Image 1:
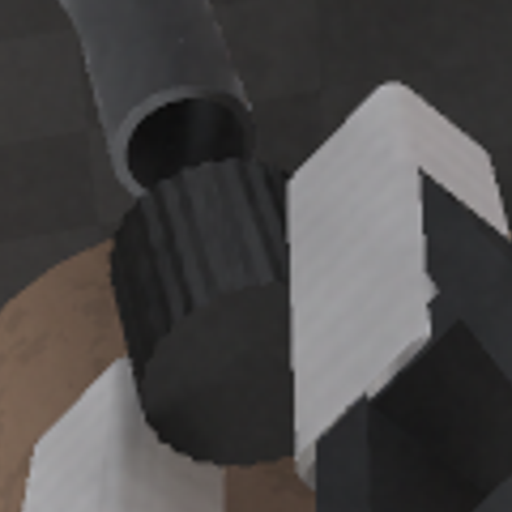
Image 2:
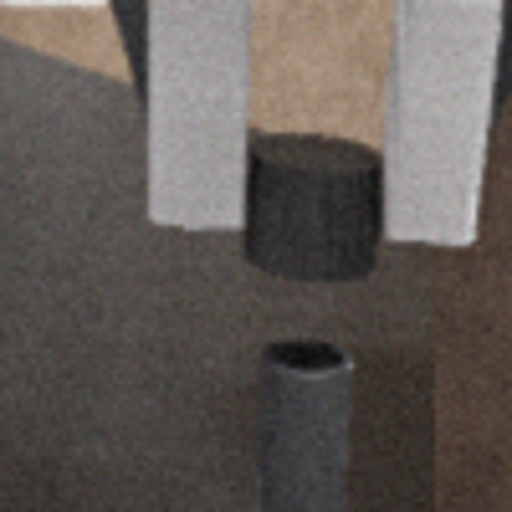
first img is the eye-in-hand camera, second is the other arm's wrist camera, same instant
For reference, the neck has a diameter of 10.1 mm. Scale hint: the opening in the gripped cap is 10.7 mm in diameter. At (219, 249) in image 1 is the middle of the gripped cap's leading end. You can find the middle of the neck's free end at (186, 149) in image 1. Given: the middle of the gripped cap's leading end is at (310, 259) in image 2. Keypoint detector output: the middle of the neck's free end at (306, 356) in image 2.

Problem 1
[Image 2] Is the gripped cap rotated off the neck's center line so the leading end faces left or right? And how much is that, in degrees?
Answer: Left, 1 degree

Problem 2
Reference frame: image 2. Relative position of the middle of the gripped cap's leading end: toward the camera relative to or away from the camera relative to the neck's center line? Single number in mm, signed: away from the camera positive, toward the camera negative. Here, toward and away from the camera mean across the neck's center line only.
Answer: +0.1

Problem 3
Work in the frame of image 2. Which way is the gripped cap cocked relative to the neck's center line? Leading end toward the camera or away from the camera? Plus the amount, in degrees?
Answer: Toward, 1 degree
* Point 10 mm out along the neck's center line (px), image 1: (215, 239)
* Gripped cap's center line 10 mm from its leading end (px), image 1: (254, 358)
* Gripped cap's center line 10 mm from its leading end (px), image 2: (315, 167)
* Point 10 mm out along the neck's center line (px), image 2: (309, 268)
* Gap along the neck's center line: 11.0 mm
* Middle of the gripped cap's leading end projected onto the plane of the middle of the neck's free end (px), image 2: (306, 355)
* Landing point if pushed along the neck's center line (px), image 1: (187, 150)

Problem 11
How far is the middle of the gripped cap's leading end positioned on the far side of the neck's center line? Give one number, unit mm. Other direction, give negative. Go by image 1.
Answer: +0.1
